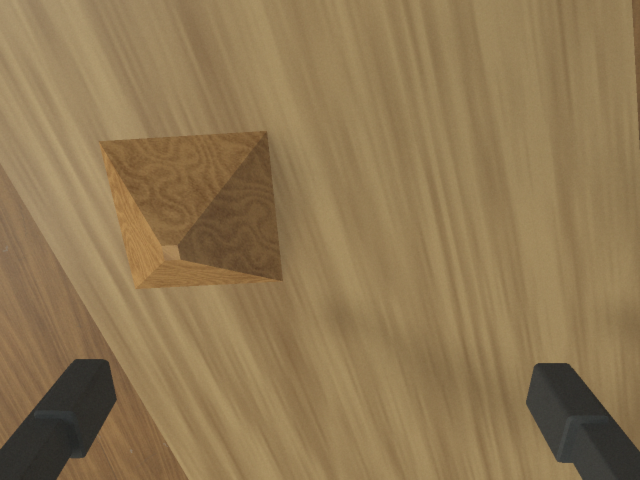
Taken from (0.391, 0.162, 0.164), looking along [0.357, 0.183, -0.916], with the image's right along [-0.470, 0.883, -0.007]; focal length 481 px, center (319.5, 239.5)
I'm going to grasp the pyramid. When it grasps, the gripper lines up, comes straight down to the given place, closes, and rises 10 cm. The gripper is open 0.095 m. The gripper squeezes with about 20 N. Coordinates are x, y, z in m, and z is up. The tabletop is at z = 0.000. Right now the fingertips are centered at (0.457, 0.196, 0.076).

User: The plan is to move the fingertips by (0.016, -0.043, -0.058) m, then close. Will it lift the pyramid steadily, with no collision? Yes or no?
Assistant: No
